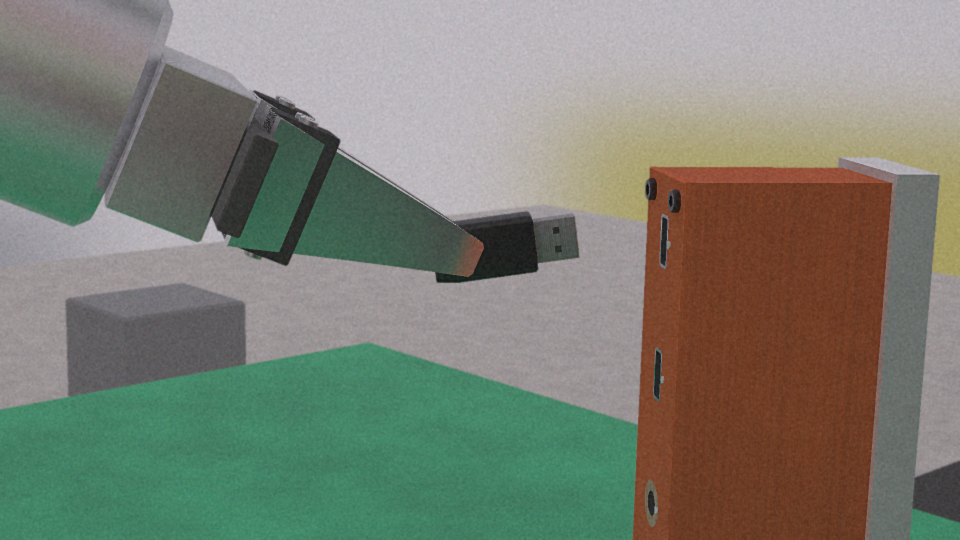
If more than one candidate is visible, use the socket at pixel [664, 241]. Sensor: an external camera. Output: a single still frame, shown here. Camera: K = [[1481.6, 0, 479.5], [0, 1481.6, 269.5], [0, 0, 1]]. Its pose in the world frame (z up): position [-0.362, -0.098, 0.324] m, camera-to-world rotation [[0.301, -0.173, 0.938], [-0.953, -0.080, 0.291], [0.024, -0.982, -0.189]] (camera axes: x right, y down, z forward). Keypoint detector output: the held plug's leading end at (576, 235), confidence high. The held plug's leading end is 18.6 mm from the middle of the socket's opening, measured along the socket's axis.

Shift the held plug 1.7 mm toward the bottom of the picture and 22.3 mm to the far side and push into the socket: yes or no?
No. That move goes the wrong way. Swing the held plug's tail end 7.6° toward the top of the picture and 7.9° to the near side, pivoting on its tip. Move the held plug 1.7 mm toward the bottom of the picture and 22.3 mm to the near side. Then push it straight in.

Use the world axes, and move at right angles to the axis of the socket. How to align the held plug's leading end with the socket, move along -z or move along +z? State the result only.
+z

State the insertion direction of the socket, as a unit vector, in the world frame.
[0.45, -0.89, 0.00]
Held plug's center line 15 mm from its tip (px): (523, 242)
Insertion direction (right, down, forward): [0.99, -0.01, 0.16]
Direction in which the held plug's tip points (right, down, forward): [0.99, -0.14, 0.03]
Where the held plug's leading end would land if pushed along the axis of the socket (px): (641, 235)
